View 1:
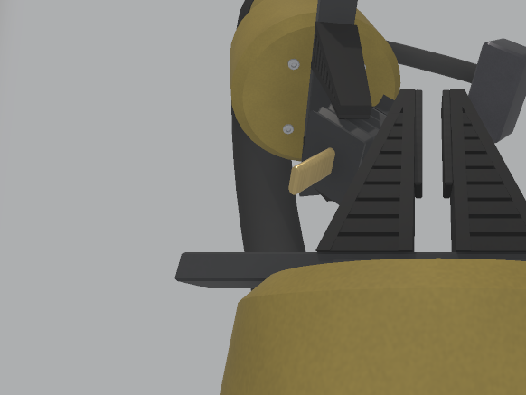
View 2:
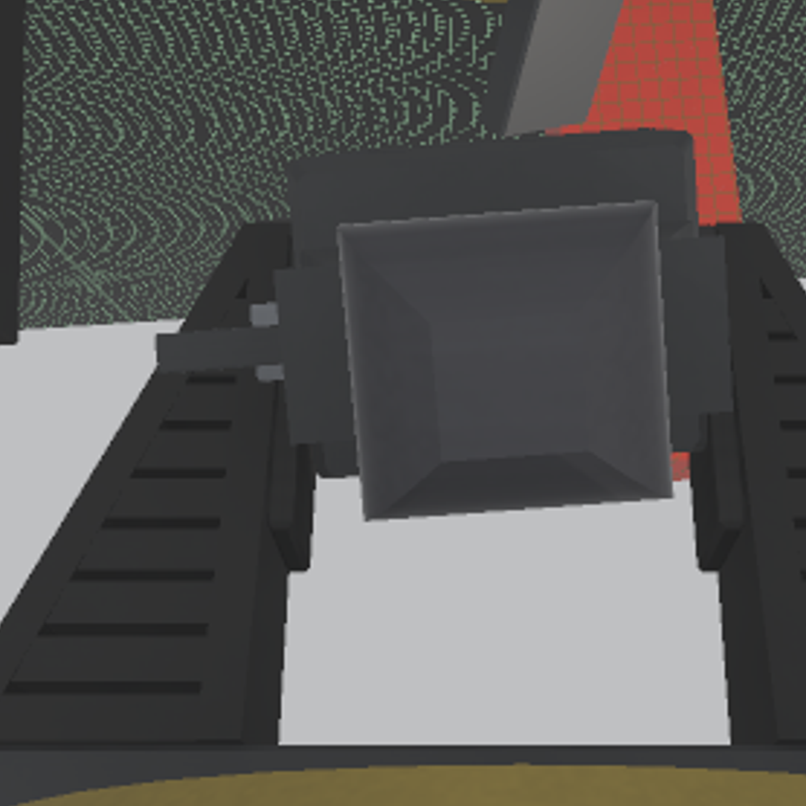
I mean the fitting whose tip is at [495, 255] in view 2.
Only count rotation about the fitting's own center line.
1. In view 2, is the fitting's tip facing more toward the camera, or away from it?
Away
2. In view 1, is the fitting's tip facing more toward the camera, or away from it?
Toward
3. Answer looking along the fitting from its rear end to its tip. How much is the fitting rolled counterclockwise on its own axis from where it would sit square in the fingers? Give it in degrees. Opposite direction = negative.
4
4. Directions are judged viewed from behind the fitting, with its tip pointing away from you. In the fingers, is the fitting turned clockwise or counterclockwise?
Counterclockwise
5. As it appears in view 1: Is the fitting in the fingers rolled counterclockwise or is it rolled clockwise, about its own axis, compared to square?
Clockwise
